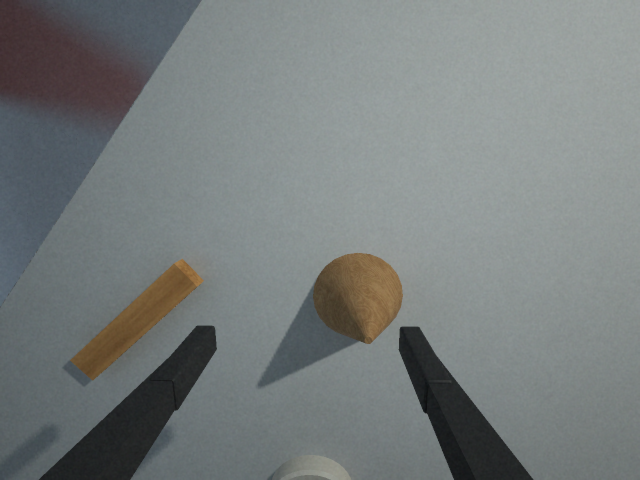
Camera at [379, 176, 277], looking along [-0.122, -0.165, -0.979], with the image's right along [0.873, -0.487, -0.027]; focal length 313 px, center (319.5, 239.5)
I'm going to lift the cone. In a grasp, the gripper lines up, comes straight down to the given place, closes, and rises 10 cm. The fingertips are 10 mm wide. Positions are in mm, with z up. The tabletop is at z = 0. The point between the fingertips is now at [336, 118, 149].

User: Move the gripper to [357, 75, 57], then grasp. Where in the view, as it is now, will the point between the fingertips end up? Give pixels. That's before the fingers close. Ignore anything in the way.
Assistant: [366, 309]

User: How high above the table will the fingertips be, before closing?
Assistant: 57 mm

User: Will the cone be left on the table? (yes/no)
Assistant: yes
